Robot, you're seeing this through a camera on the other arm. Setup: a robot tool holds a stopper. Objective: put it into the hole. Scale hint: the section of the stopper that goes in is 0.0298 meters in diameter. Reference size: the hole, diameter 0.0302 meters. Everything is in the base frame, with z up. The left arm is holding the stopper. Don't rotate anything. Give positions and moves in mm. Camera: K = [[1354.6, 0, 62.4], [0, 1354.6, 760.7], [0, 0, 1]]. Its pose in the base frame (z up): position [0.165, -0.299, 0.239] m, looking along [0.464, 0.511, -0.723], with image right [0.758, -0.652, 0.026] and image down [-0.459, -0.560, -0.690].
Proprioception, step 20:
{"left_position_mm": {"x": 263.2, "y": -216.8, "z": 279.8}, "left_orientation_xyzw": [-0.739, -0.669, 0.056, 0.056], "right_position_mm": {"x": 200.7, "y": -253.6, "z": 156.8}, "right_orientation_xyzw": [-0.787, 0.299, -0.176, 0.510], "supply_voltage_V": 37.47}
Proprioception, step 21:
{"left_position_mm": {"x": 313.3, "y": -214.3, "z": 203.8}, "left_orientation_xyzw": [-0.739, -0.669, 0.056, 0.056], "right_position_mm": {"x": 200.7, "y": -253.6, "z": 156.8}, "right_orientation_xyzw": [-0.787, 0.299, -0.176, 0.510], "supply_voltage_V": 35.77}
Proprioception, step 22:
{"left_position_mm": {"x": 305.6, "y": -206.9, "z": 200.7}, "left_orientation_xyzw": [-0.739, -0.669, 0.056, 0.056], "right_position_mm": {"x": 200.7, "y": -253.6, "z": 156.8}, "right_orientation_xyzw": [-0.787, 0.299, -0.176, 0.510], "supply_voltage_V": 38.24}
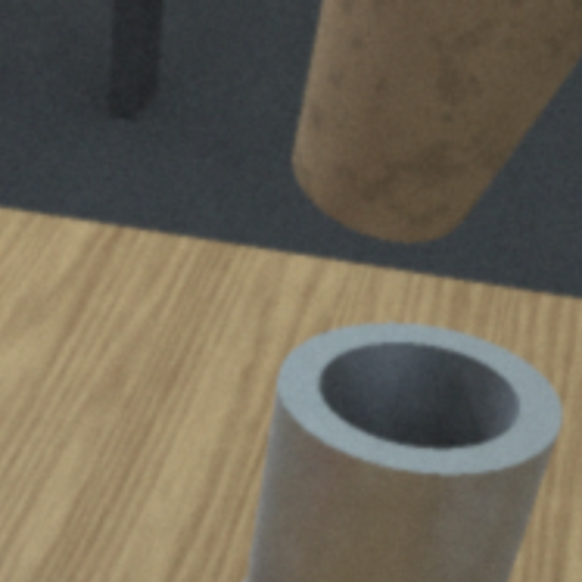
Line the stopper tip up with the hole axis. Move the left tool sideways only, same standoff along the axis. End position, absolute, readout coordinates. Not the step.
{"x": 323.4, "y": -208.6, "z": 200.7}
